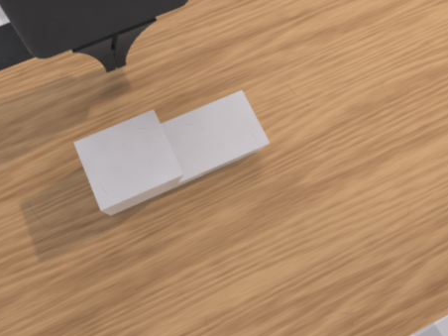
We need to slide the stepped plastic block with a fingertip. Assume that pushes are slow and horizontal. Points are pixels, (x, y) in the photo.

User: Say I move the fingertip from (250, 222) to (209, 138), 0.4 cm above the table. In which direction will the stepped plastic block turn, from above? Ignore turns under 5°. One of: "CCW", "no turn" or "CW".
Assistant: CCW
